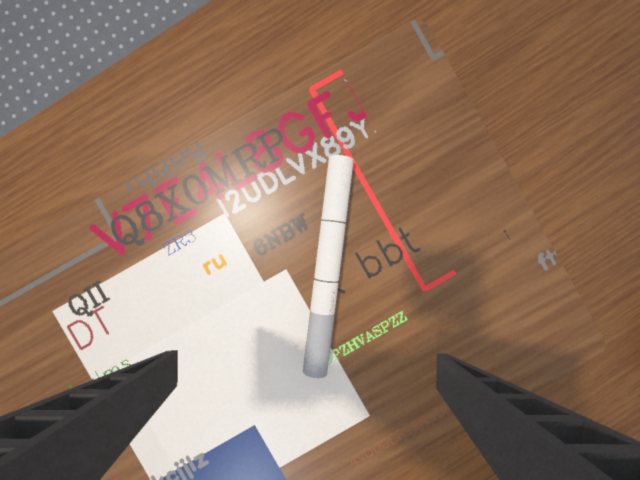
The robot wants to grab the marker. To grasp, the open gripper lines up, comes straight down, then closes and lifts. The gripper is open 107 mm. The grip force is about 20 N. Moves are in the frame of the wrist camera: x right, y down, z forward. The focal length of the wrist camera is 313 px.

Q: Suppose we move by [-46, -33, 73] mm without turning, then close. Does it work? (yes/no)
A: no

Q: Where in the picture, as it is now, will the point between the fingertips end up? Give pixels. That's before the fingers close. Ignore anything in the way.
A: [240, 271]
